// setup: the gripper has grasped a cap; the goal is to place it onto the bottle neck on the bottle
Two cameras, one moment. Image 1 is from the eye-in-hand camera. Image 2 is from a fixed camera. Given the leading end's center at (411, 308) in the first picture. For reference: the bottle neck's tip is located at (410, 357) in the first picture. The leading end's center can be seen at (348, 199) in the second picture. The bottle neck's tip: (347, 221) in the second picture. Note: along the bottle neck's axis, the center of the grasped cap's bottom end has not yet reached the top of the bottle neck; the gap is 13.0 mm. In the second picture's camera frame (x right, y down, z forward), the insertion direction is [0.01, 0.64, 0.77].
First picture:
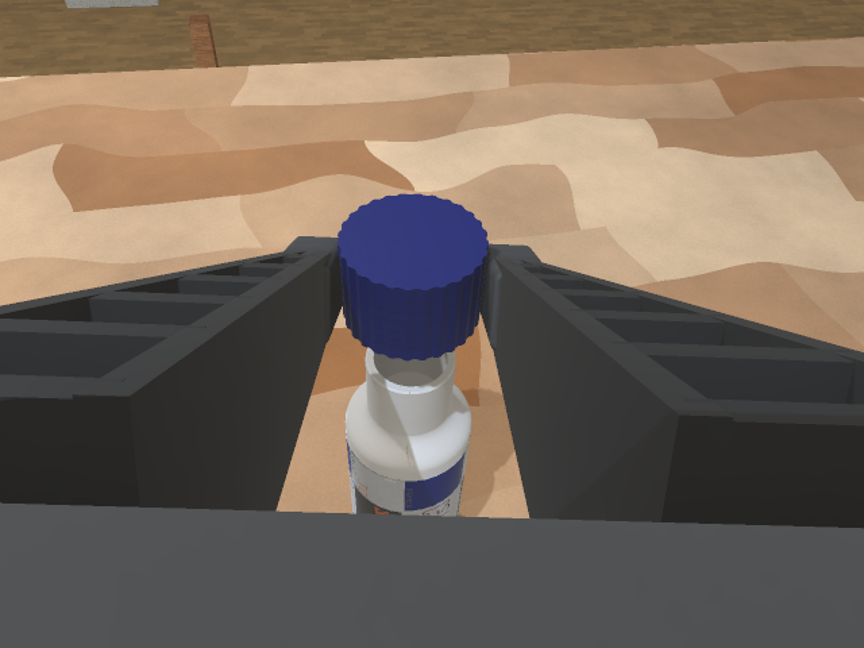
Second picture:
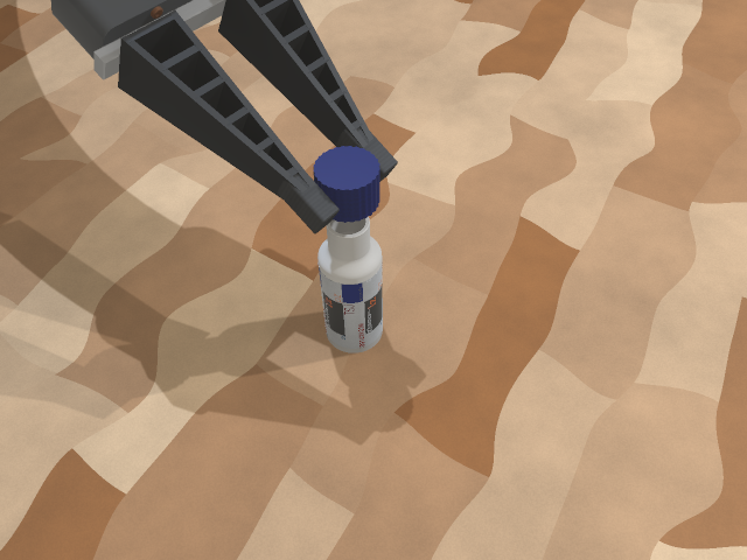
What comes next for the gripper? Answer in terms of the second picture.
Shift the cap 1 mm to the left. Then slide it straight on.
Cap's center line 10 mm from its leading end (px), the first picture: (412, 269)
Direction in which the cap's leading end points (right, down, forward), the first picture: [-0.04, 0.69, 0.73]
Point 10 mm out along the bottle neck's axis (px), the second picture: (346, 204)
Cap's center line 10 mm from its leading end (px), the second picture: (347, 181)
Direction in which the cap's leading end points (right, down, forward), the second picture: [0.01, 0.64, 0.77]
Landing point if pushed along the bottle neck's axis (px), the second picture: (349, 222)
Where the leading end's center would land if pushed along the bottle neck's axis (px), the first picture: (410, 353)
